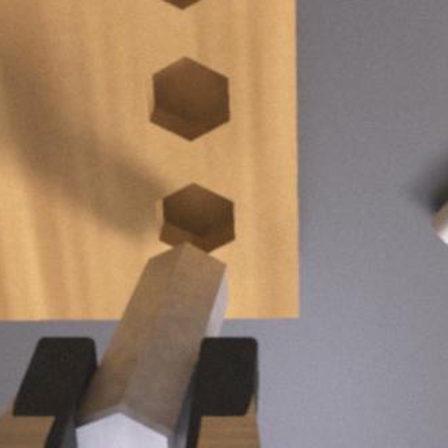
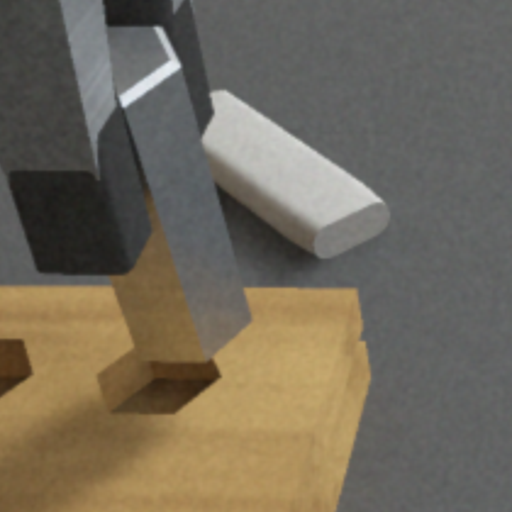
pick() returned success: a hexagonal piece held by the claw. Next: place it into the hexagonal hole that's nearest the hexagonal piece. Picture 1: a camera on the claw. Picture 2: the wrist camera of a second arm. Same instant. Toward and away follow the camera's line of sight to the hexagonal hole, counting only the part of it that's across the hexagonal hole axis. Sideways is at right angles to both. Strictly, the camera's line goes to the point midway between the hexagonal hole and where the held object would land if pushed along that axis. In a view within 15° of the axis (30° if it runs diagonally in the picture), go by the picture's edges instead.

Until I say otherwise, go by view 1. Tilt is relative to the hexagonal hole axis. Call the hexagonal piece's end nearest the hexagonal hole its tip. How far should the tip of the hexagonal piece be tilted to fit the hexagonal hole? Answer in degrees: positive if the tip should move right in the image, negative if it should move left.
-7°
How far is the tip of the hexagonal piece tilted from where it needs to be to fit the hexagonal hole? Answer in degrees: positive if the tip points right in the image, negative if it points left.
+7°
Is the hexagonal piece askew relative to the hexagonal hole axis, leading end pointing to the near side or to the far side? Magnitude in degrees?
Near side, 1 degree
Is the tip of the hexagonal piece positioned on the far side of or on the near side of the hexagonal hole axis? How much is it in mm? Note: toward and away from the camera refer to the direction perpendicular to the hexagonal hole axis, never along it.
Far side, 4.8 mm
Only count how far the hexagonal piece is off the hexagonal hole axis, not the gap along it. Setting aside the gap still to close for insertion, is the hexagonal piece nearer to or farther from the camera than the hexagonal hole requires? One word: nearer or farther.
farther
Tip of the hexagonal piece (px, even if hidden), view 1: (189, 278)
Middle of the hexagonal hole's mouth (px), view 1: (195, 221)
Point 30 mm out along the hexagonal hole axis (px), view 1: (167, 365)
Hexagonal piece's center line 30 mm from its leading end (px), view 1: (126, 444)
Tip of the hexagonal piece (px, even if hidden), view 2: (189, 324)
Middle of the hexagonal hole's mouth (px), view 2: (158, 376)
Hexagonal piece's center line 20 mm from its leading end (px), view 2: (138, 166)
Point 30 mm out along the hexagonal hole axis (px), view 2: (87, 121)
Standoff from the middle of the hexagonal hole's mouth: 7.1 mm
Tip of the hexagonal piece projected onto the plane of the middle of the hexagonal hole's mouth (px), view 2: (203, 379)
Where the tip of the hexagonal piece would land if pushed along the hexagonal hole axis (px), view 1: (195, 248)
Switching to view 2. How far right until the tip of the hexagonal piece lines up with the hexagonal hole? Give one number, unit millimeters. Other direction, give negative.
-4.3
